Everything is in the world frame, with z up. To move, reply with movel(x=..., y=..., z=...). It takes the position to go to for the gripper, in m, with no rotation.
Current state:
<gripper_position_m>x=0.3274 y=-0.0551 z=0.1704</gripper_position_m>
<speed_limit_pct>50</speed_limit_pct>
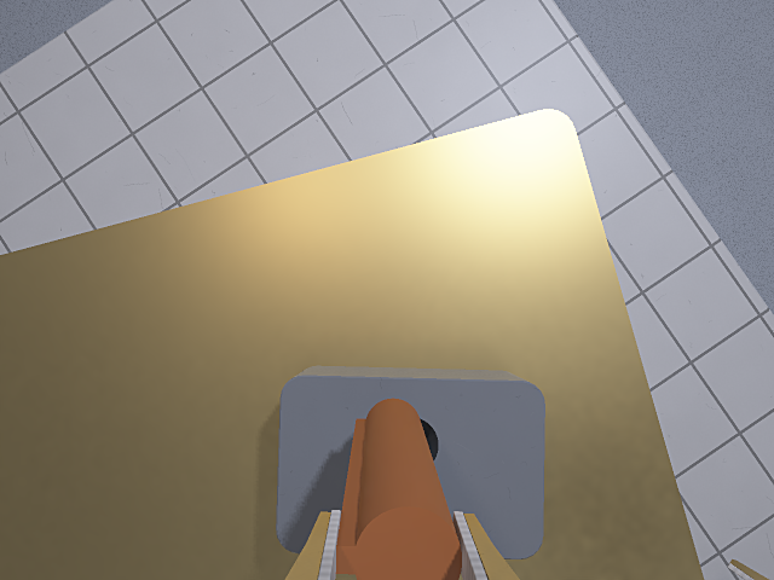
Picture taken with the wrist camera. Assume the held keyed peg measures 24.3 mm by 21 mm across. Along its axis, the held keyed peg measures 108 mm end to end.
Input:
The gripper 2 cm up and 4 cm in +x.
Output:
movel(x=0.3674, y=-0.0551, z=0.1904)

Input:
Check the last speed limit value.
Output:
50%
